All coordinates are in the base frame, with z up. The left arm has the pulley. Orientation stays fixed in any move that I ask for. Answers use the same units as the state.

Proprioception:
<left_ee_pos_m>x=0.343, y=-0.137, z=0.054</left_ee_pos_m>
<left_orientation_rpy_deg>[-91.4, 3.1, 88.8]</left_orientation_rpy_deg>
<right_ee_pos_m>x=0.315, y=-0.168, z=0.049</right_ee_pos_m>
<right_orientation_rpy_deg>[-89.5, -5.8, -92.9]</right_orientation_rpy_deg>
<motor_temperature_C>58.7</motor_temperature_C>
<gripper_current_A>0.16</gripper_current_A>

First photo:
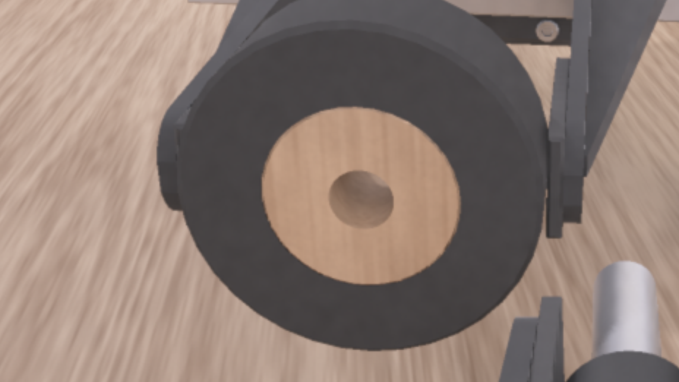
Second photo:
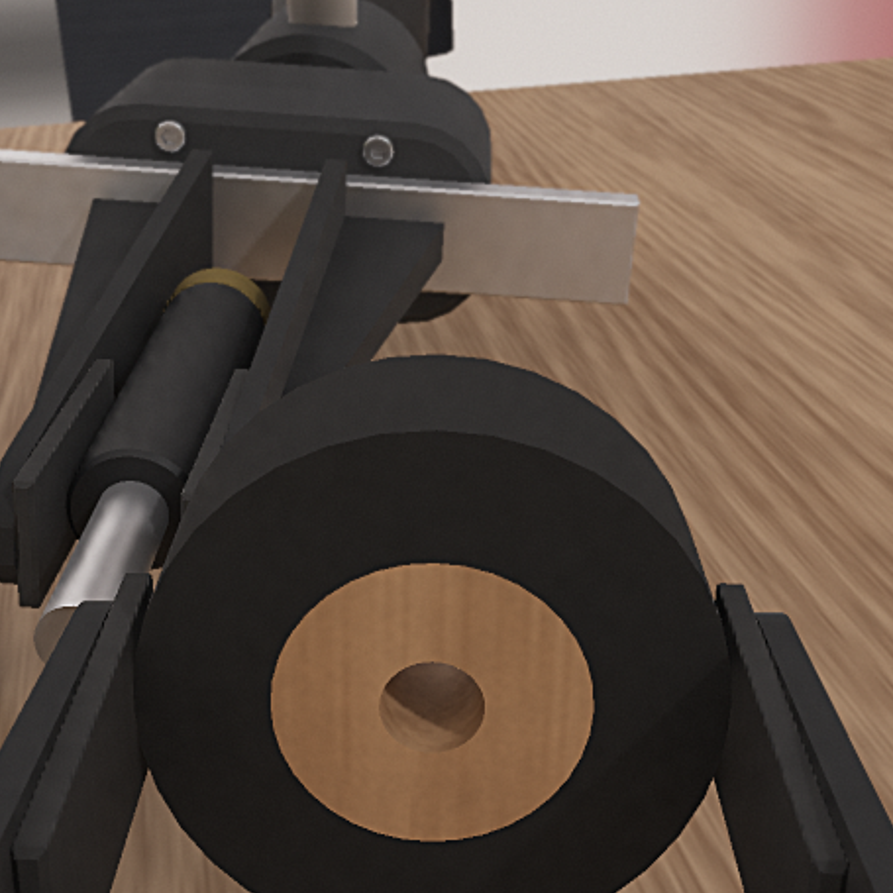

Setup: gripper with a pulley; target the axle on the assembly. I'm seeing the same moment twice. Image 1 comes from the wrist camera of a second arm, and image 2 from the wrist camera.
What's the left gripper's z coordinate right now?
0.054 m
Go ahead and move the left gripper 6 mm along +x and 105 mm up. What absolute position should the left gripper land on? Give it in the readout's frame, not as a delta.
x=0.349, y=-0.137, z=0.159
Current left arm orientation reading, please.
[-91.4, 3.1, 88.8]
